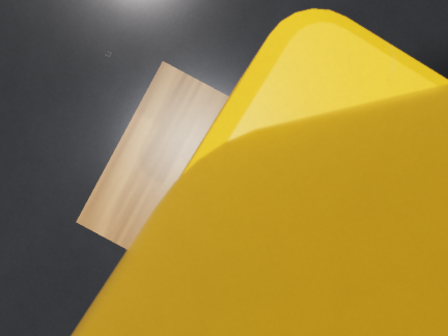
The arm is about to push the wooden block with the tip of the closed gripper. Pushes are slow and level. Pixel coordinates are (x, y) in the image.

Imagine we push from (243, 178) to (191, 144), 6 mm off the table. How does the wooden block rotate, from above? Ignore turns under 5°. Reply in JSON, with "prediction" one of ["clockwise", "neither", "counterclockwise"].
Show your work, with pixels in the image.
In the image, it goes mostly left.
The center of mass is at (161, 161).
The push's line passes above the center of mass.
Pushing left, above the center of mass, turns it counterclockwise.
Answer: {"prediction": "counterclockwise"}
